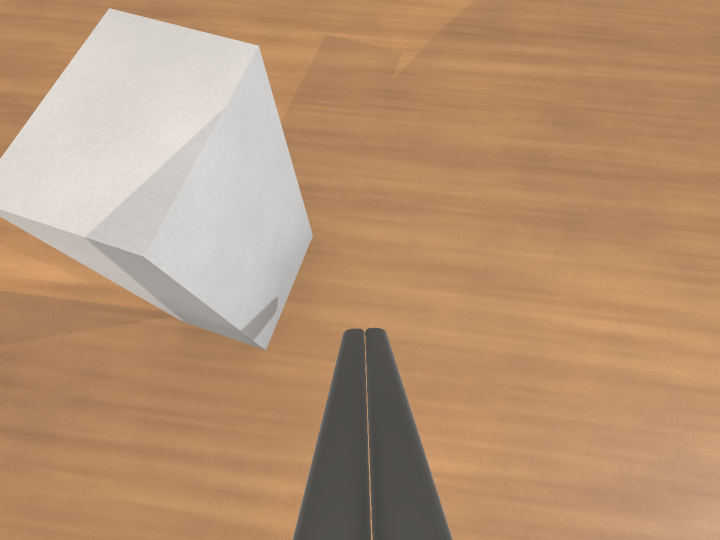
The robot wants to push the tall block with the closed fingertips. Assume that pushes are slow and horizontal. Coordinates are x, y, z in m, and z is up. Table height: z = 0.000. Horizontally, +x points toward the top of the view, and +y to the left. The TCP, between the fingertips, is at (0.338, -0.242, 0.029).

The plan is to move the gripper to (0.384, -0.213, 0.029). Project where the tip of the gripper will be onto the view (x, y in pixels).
(274, 192)

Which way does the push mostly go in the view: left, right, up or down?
up

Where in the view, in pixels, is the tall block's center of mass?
(208, 224)

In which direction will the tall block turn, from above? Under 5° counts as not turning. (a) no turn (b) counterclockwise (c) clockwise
b

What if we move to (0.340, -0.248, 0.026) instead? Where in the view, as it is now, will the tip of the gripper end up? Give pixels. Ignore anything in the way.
(385, 331)

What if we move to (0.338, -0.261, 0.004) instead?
(422, 350)

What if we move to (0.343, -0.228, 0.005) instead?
(324, 336)

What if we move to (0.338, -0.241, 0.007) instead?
(361, 349)
